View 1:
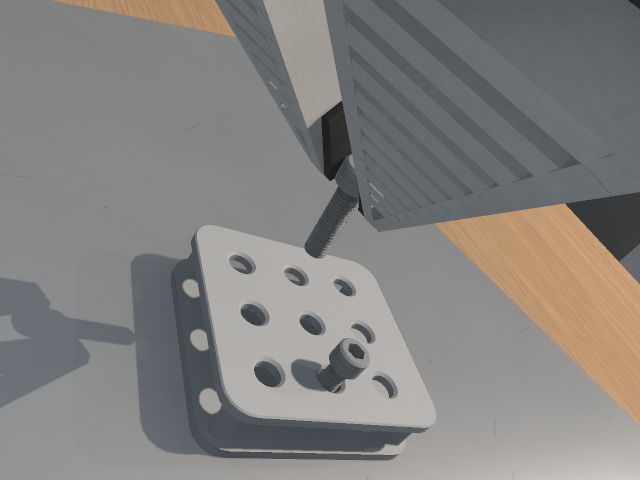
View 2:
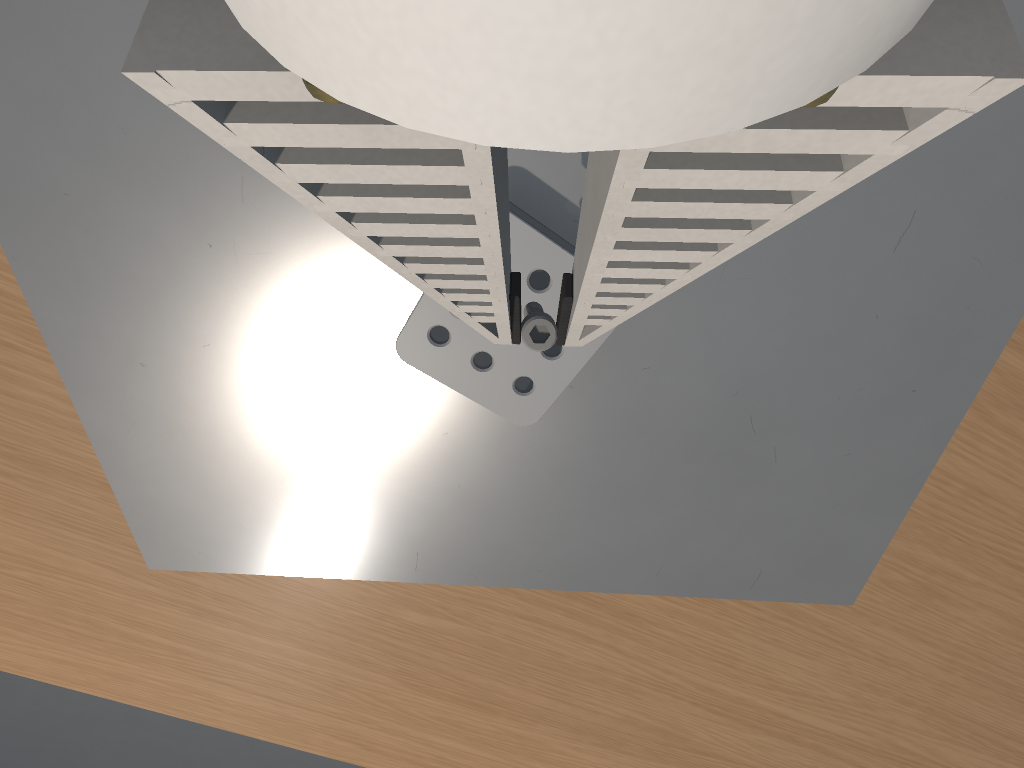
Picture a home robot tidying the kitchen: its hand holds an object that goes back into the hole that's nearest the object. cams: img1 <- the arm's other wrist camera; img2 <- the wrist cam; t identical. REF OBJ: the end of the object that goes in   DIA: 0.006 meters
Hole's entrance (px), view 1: (254, 312)
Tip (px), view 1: (314, 250)
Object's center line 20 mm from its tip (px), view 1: (350, 190)
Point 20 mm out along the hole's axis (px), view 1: (291, 262)
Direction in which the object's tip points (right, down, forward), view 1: [-0.41, 0.69, 0.59]
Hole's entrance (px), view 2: (539, 280)
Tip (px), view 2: (533, 310)
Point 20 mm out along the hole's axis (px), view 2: (541, 300)
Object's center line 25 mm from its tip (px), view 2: (539, 332)
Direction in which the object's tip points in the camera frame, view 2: [-0.02, -0.35, 0.94]
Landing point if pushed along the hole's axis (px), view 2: (532, 283)
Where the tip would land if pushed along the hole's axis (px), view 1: (263, 318)

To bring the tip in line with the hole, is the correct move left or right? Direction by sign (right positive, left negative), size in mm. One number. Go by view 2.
2.8

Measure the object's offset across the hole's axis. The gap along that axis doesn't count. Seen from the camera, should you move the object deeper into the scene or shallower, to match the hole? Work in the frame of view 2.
Shallower

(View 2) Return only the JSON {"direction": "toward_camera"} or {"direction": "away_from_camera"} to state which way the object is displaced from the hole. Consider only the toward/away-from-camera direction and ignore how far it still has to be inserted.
{"direction": "away_from_camera"}

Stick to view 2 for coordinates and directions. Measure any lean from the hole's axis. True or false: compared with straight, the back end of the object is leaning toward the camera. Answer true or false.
true

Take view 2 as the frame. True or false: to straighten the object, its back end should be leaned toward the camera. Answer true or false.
false

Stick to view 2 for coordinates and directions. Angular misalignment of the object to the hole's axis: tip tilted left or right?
Left
